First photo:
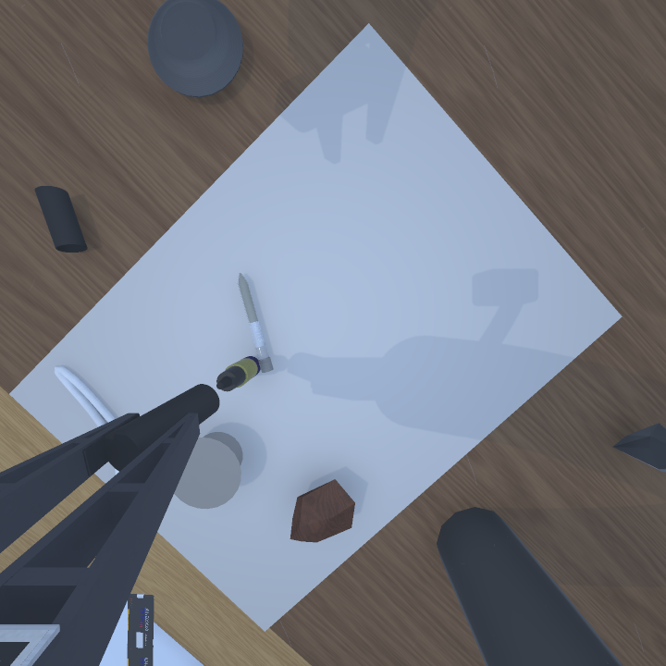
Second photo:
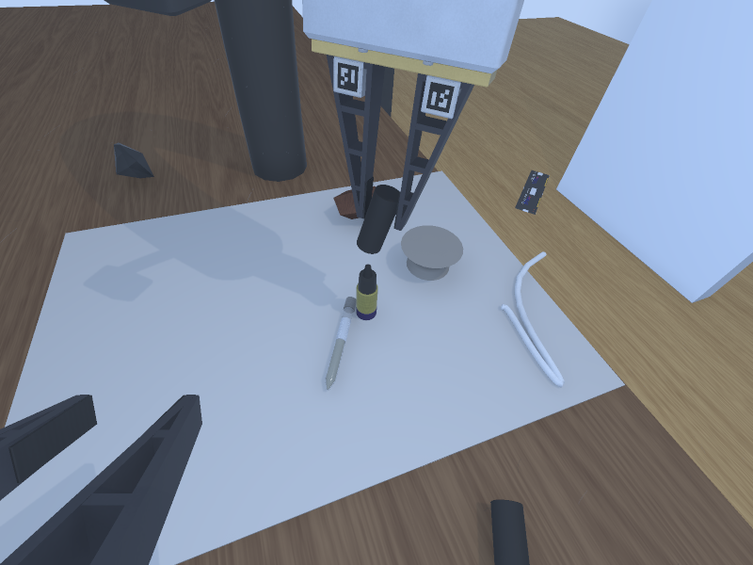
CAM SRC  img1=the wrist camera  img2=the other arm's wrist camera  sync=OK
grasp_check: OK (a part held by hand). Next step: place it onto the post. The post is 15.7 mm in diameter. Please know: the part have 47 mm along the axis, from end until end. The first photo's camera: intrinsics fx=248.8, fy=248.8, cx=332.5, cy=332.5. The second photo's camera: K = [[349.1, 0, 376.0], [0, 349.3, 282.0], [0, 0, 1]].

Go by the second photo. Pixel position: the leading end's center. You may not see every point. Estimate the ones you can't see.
(368, 245)

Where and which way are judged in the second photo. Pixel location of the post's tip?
(368, 266)

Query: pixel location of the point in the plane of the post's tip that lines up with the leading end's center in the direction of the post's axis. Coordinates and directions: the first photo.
(221, 388)

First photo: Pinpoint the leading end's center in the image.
(205, 399)

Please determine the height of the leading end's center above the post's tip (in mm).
20.6

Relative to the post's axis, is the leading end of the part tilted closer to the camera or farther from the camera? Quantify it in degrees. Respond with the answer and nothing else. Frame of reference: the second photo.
2° closer

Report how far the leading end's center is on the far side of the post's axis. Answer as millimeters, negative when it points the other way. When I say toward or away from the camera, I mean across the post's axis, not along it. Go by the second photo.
1.9

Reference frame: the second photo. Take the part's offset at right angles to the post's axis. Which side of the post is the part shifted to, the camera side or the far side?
The far side, 1.9 mm.

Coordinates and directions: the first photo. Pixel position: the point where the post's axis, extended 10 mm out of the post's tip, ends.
(212, 390)

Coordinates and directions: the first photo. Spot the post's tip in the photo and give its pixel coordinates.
(220, 385)

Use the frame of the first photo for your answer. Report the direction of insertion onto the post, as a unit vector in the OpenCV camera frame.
[0.00, -0.08, 1.00]

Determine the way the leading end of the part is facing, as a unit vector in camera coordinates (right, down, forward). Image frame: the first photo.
[0.22, -0.21, 0.95]

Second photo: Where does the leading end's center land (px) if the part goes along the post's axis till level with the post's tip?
(368, 264)

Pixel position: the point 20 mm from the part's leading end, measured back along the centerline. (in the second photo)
(376, 224)

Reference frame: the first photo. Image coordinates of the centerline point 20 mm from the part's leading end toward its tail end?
(177, 417)

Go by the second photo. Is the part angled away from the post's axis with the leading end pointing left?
yes

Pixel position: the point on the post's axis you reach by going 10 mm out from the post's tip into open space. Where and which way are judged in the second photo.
(368, 257)
